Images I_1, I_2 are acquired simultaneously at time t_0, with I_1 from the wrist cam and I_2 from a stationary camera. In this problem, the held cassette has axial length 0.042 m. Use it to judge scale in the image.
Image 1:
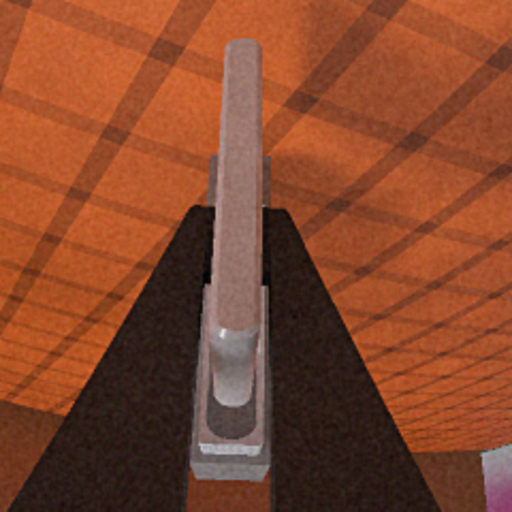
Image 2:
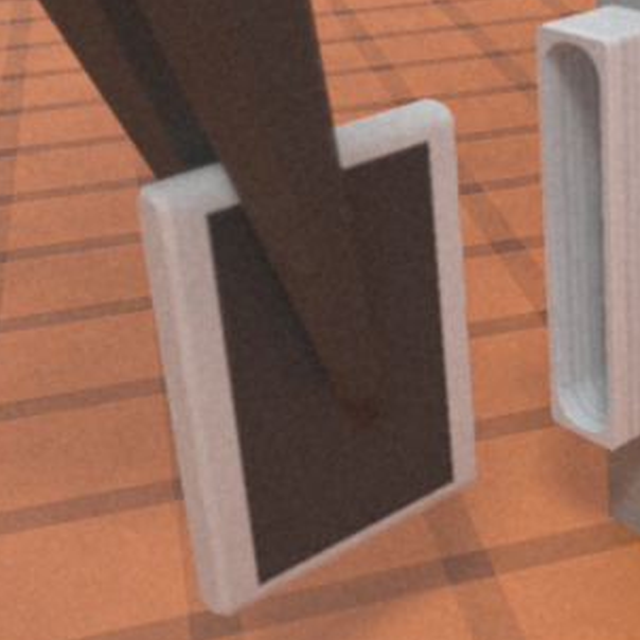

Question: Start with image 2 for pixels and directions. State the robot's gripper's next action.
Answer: It's lined up and straight, so guide it straight in.
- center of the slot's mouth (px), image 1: [235, 315]
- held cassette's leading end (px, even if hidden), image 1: [236, 275]
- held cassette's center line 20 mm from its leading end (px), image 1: [238, 230]
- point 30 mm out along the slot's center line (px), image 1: [237, 262]
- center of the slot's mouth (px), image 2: [576, 246]
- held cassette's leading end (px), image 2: [454, 299]
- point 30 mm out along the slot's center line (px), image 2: [418, 314]
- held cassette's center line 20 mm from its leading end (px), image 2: [335, 351]
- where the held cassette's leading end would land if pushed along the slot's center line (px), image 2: [576, 246]
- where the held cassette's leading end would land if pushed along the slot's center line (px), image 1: [235, 315]
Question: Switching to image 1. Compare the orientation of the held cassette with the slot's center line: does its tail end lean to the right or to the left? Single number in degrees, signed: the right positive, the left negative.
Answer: 0.0
